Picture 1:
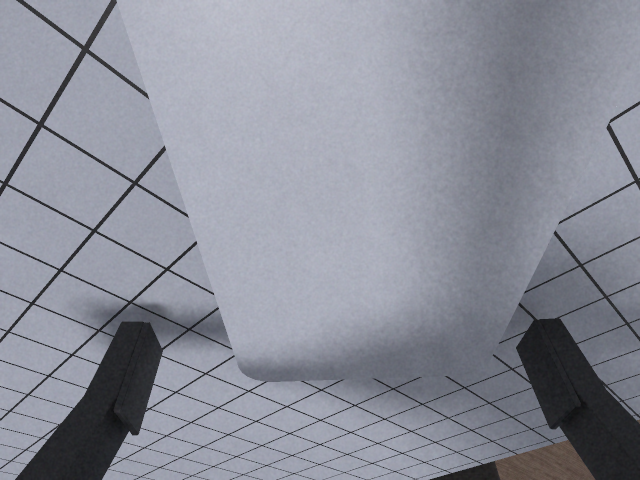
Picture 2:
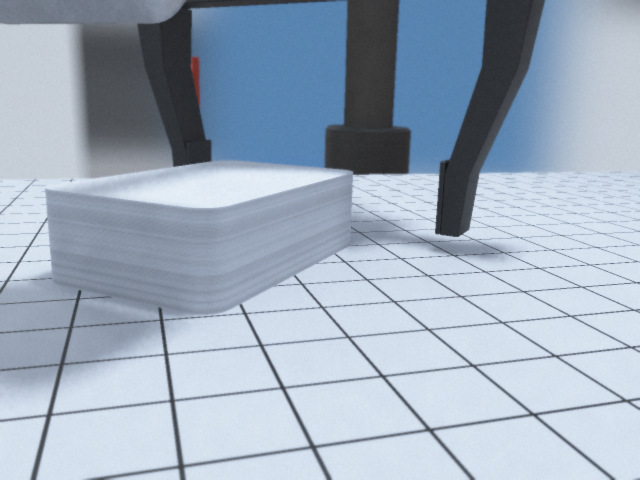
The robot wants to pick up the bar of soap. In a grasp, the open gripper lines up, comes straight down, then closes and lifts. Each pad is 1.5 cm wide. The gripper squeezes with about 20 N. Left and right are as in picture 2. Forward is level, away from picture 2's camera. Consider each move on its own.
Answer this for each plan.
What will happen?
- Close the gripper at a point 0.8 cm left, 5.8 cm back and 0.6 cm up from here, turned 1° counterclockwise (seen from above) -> It's held firmly, and lifts cleanly.
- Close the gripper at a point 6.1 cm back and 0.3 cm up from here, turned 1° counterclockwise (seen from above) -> A finger hits the bar of soap on the way in.
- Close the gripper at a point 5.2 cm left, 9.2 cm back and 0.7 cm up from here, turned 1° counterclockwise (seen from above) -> A finger catches its edge, and pushes it aside.
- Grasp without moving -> The fingers miss it, and close on air.
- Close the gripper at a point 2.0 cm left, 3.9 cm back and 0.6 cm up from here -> It's held firmly, and lifts cleanly.
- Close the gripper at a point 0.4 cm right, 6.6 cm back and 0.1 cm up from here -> A finger hits the bar of soap on the way in.
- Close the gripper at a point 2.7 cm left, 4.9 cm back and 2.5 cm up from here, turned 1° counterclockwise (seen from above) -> The fingers miss it, and close on air.
